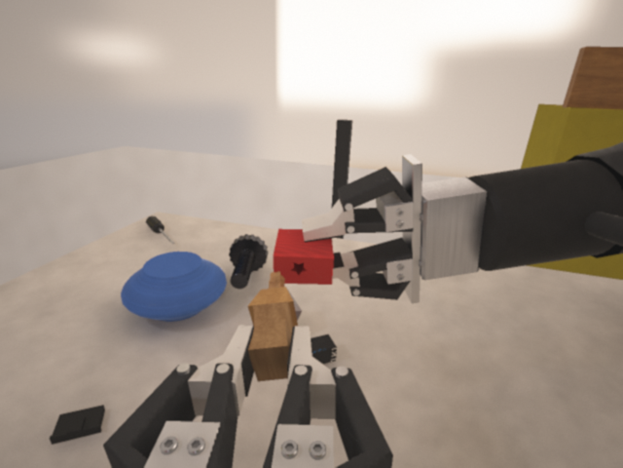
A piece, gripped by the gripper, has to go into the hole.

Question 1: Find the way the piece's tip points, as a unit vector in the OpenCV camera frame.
[-0.05, -0.57, 0.82]

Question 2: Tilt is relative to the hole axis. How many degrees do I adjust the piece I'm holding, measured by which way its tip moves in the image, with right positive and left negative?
4°

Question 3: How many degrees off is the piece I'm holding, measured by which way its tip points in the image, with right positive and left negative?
-4°

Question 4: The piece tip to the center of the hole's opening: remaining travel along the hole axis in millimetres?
7.4 mm

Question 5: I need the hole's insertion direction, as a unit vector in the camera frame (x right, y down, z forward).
[0.01, -0.46, 0.89]

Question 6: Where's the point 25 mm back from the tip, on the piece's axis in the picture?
(275, 307)

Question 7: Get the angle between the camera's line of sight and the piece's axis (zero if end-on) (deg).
42 degrees

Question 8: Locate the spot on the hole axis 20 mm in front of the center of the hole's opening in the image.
(297, 289)

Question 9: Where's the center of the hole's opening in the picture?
(298, 268)

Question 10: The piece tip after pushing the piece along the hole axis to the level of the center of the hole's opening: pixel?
(277, 267)

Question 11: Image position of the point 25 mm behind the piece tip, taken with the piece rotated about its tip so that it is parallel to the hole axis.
(271, 303)

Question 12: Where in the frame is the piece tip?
(276, 275)

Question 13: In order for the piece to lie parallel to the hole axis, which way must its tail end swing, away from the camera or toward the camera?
Toward

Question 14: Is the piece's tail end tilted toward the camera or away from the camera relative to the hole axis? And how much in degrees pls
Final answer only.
Away, 7 degrees
